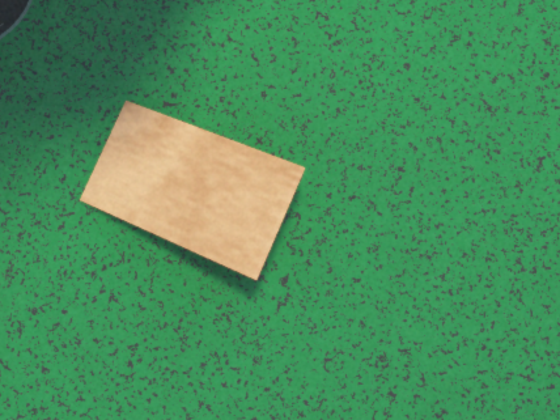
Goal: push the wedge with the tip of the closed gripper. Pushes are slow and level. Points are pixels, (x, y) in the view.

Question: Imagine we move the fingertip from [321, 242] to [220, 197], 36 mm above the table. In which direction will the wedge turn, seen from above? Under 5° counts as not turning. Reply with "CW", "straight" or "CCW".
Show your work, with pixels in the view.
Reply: In the view, it goes mostly left.
The center of mass is at [213, 197].
The push's line passes through the center of mass.
Pushing left, through the center of mass, slides it with almost no turn.
Answer: straight
